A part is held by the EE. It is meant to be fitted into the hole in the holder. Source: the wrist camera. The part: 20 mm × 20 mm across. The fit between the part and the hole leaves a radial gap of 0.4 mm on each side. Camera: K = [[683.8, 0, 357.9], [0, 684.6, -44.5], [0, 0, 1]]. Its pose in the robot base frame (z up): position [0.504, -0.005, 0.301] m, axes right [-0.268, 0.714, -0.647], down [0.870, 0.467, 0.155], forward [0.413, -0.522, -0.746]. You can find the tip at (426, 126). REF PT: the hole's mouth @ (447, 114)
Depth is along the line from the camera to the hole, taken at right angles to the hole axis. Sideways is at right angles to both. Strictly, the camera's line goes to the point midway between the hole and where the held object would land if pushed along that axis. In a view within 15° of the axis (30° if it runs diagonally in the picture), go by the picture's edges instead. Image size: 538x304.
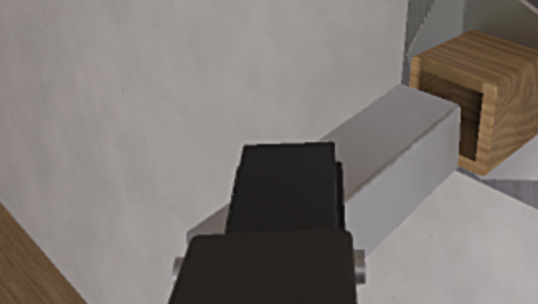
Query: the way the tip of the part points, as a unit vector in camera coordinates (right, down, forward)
[0.61, -0.25, 0.75]

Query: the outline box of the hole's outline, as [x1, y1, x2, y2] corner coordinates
[414, 69, 483, 162]

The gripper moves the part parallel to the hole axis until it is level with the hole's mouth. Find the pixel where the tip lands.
(446, 114)

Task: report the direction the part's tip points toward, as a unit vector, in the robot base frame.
[-0.07, -0.08, -0.99]

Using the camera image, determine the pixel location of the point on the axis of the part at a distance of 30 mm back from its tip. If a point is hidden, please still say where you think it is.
(359, 181)

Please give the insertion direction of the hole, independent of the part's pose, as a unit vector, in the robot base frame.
[0.00, 0.00, -1.00]

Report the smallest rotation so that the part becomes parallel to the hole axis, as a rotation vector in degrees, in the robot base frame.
[4, -4, 0]

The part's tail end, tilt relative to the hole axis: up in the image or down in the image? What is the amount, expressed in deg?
Down, 6°

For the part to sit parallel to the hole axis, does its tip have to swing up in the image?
No

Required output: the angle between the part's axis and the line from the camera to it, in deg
44°

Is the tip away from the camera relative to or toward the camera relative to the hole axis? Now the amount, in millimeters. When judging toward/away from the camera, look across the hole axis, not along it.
Away, 0.2 mm

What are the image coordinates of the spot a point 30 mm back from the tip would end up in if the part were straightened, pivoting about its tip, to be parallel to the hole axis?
(355, 168)

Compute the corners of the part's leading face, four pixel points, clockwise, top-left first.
(396, 82), (460, 105), (457, 171), (396, 145)

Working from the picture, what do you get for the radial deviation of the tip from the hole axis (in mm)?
0.3 mm
